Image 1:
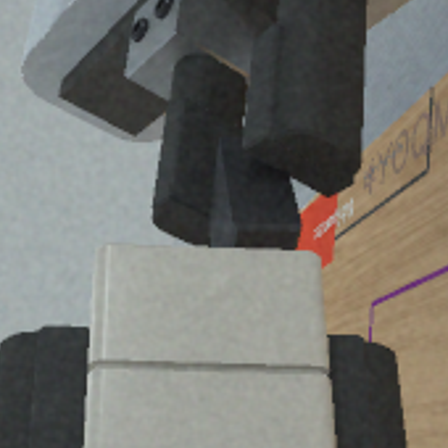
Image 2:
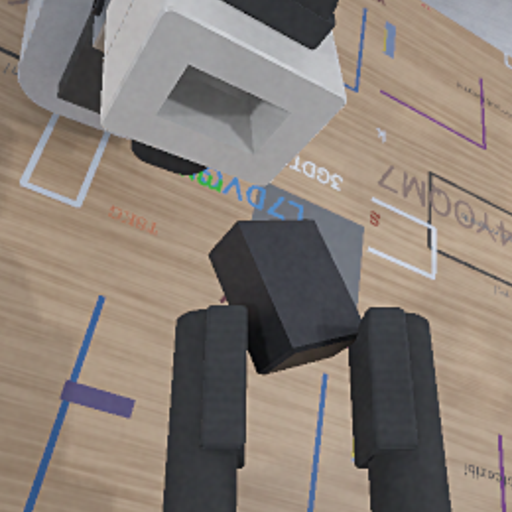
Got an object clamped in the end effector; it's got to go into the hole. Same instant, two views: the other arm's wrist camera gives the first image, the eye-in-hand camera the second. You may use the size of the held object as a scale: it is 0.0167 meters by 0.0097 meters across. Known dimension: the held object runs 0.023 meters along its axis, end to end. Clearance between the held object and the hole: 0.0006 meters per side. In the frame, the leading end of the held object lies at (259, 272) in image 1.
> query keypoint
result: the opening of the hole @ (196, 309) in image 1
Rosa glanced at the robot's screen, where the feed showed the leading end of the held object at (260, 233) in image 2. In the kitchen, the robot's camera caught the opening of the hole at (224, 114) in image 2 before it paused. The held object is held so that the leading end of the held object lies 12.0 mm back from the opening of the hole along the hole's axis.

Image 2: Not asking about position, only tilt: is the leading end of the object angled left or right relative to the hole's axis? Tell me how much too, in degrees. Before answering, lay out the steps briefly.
Leading end at (260, 233)
20 mm back along its center line: (308, 340)
If it were straight, that would be at (271, 342)
The difference has a component of 38.2 px right
At about 6.44 px/mm, that's 38.2 / 6.44 = 5.9 mm
Its rear end leans asin(5.9 / 20) = 17° that way, so its leading end points left
So: left, 17°
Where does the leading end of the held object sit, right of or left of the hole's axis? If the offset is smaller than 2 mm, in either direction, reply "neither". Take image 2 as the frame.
right
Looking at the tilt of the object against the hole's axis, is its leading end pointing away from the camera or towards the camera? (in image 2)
towards
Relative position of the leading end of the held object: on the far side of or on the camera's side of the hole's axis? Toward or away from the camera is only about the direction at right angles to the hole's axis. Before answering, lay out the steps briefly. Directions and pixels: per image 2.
Image 2: leading end at (260, 233), hole at (224, 114)
Image 1: leading end at (259, 272), hole at (196, 309)
Let g be the gap along the axis, d the offset away from image 2's camera, and s the offset to the right in image 2
s ≈ 4.0 mm
In image 2 it looks 19.4 mm out along the axis: 0.69 g + 0.72 d - 0.02 s = 19.4
In image 1 it looks 5.2 mm out along the axis: 0.9 g - 0.28 d - 0.33 s = 5.2
Solving: g = 12.1 mm, d = 15.5 mm
So: far side
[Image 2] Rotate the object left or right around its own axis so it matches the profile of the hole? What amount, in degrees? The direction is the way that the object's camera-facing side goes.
right, 1°
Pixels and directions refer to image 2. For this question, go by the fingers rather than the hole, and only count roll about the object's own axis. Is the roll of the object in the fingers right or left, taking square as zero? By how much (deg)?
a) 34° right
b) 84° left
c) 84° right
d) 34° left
a
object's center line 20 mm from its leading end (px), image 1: (244, 189)
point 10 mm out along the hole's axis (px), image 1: (195, 238)
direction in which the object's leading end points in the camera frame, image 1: [0.04, 0.72, -0.69]
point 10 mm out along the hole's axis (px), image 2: (228, 163)
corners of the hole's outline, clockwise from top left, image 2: (188, 64), (291, 112), (254, 155), (155, 115)
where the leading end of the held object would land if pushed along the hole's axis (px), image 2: (255, 178)
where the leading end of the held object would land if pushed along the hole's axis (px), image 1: (262, 350)
